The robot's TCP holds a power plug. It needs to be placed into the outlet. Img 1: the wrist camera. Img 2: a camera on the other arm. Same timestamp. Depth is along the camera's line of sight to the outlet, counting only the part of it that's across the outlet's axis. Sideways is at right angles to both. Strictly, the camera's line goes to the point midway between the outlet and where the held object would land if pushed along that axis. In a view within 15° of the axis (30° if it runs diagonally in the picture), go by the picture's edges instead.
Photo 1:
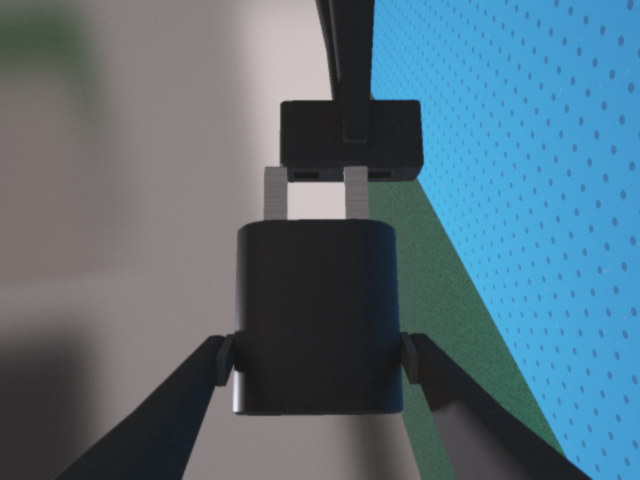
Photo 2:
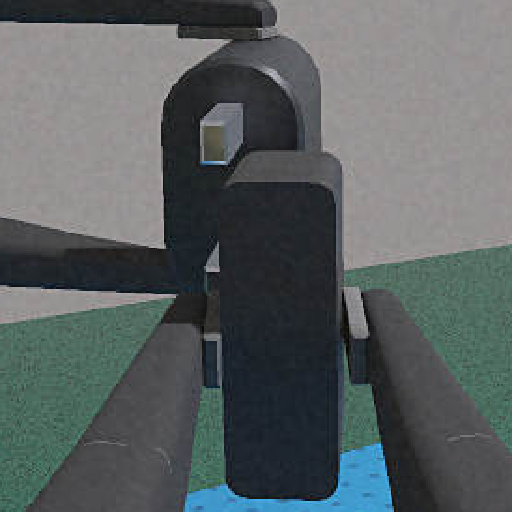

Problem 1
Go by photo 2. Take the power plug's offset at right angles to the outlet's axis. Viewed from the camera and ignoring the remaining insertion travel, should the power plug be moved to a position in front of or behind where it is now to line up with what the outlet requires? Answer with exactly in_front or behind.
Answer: behind
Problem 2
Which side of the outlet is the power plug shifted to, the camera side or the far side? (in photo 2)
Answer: The camera side, 3.0 mm.
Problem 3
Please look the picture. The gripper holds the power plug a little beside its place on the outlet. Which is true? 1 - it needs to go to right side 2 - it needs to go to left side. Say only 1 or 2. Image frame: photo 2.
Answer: 1
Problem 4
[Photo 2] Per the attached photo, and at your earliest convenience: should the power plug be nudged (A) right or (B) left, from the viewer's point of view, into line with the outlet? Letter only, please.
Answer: A
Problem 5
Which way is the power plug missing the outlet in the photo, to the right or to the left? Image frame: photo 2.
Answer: It's missing it to the left.
